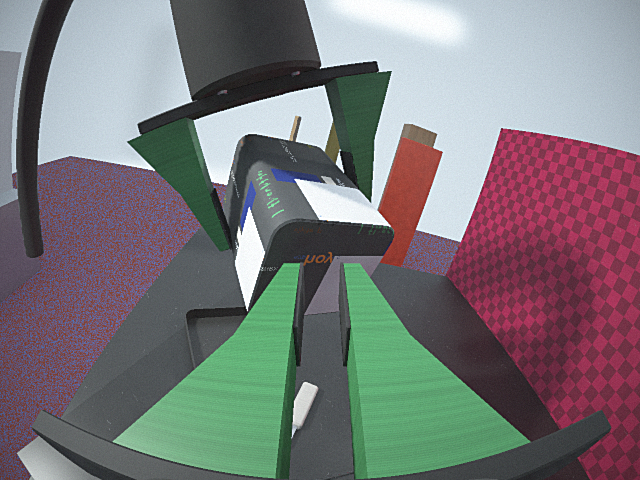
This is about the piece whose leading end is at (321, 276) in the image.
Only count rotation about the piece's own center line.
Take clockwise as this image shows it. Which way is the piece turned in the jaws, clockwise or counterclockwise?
clockwise

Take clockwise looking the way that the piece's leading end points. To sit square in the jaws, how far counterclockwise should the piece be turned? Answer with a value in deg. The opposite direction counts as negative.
-29.1
